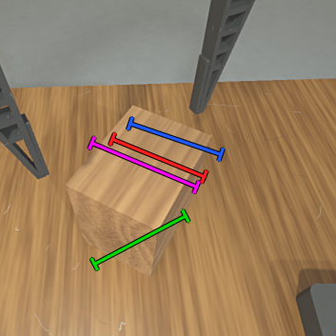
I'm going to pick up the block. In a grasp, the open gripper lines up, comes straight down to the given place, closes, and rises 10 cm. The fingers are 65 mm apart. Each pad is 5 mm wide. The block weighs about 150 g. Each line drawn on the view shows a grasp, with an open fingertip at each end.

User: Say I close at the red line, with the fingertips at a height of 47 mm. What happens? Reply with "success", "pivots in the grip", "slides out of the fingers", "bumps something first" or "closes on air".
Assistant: success
